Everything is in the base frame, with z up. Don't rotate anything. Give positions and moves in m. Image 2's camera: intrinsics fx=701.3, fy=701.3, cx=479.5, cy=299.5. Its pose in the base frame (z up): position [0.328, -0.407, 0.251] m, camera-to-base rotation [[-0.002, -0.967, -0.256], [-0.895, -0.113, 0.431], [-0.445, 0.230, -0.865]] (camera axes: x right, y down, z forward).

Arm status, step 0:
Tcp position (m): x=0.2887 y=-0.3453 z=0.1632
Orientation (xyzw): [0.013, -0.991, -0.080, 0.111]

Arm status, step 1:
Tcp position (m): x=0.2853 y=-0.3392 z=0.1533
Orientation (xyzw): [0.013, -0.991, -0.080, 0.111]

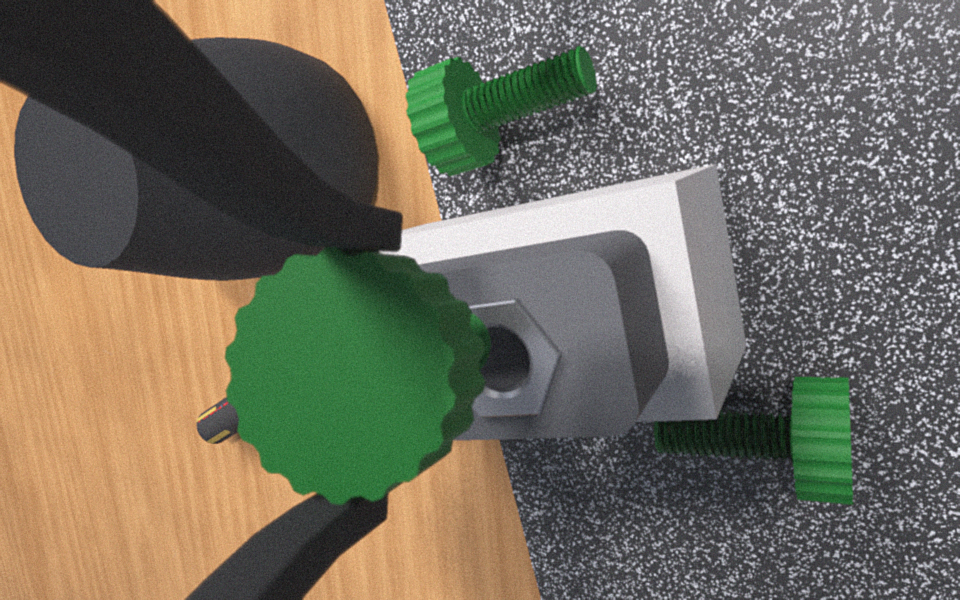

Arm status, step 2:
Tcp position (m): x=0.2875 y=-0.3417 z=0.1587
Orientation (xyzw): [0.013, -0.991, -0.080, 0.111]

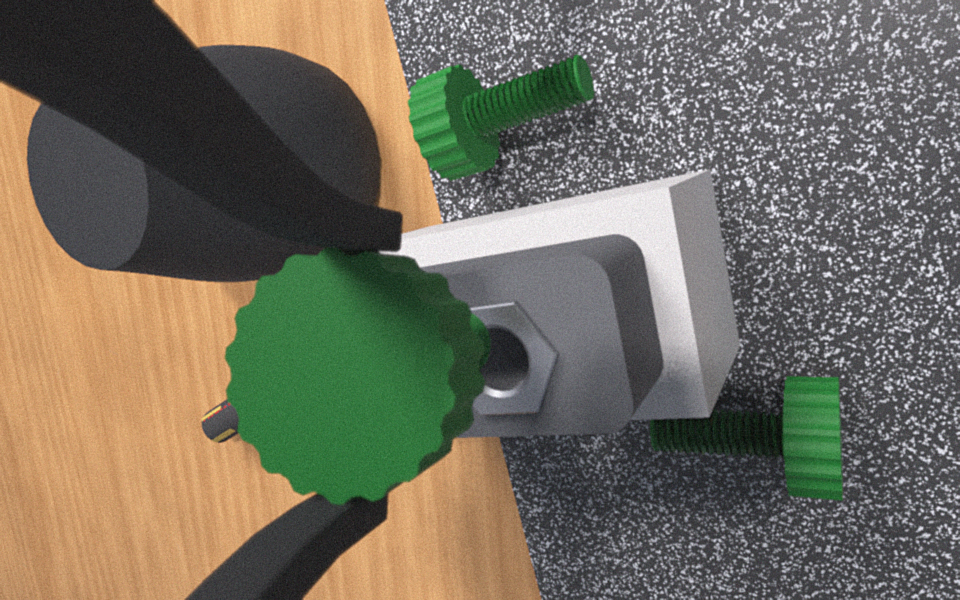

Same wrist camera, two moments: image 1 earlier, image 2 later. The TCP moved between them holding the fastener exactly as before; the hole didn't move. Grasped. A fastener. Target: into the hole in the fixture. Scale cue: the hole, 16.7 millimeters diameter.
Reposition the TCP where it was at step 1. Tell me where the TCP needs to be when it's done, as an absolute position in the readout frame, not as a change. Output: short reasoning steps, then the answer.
Now at x=0.2875 y=-0.3417 z=0.1587
Move by x=-0.0022 y=0.0025 z=-0.0054
x: 0.2875 - 0.0022 = 0.2853
y: -0.3417 + 0.0025 = -0.3392
z: 0.1587 - 0.0054 = 0.1533
So: x=0.2853 y=-0.3392 z=0.1533
